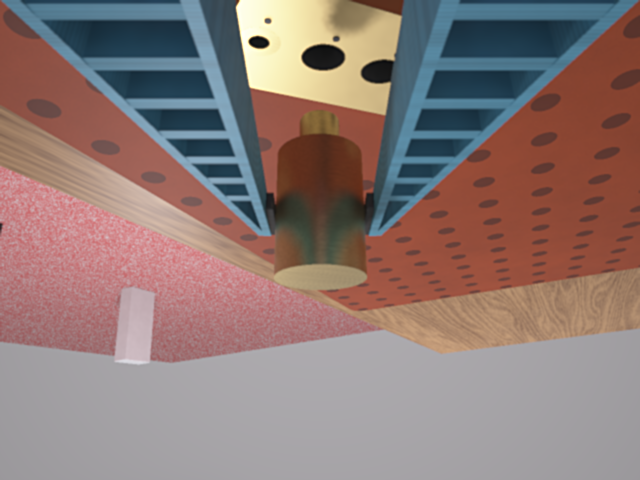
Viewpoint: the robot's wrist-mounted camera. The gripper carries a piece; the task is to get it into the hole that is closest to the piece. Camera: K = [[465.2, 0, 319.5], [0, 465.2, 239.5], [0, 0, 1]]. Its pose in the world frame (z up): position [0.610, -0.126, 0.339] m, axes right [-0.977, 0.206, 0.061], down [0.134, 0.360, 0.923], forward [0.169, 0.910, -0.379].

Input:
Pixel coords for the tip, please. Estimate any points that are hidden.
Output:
(319, 121)

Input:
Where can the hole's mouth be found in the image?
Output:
(323, 57)

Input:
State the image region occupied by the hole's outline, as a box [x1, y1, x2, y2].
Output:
[301, 43, 345, 71]

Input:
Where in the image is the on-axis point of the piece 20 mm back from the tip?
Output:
(319, 184)

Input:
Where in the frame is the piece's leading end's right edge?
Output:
(338, 121)

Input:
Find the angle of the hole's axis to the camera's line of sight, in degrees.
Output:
55

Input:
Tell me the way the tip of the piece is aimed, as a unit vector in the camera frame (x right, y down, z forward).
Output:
[-0.01, -0.94, 0.35]

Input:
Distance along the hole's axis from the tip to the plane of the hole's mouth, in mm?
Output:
18.1 mm

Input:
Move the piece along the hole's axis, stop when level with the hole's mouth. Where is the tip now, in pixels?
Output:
(319, 65)

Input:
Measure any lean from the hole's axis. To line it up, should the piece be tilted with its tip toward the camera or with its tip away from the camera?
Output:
Tilt it 7° with its tip toward the camera.

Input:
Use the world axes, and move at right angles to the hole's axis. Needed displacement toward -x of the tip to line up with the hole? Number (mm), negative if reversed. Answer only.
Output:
1.8

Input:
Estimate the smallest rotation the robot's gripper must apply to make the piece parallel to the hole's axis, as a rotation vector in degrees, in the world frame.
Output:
[-7, 2, 0]

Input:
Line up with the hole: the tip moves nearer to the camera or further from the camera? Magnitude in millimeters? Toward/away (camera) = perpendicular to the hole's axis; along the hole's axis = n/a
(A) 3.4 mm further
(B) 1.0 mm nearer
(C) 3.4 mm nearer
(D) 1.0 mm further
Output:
C

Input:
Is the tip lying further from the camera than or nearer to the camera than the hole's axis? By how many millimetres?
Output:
3.4 mm further

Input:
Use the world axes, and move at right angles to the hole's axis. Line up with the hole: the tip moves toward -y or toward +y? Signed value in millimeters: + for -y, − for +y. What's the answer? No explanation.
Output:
3.1

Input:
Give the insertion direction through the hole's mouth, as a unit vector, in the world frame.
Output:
[-0.09, -0.14, -0.99]

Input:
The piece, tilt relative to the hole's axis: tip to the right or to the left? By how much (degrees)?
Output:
0°

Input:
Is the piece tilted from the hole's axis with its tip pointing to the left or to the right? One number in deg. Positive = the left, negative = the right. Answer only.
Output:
0
